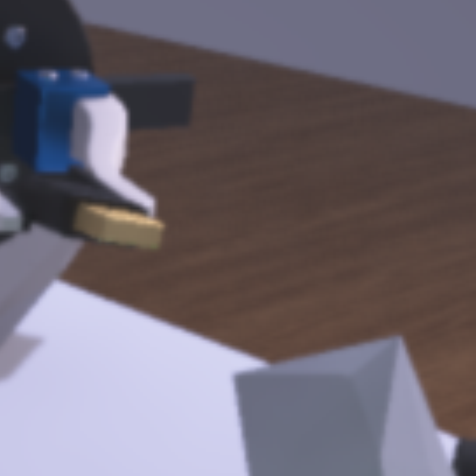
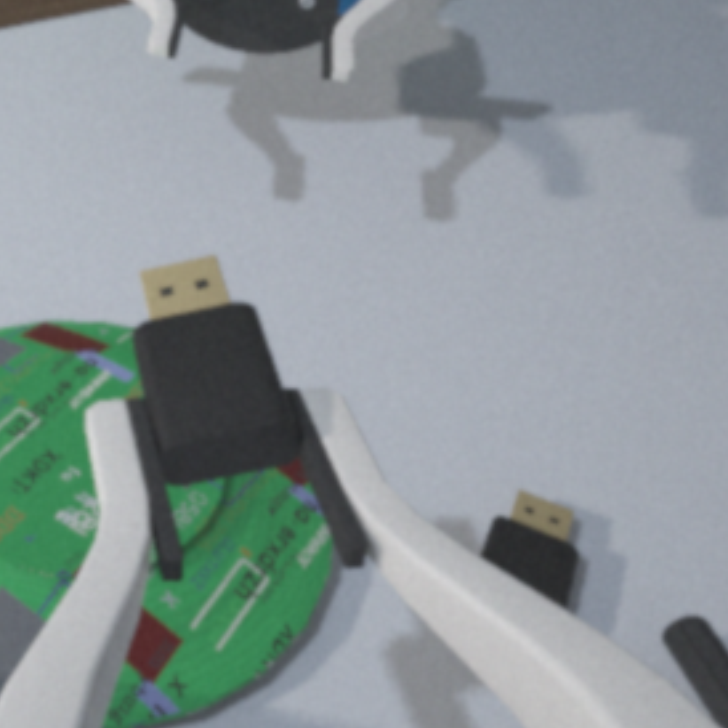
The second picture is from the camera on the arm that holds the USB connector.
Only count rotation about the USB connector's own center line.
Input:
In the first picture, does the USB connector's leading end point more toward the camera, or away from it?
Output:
toward
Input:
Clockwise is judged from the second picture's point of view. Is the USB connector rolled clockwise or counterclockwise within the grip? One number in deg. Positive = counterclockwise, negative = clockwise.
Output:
12
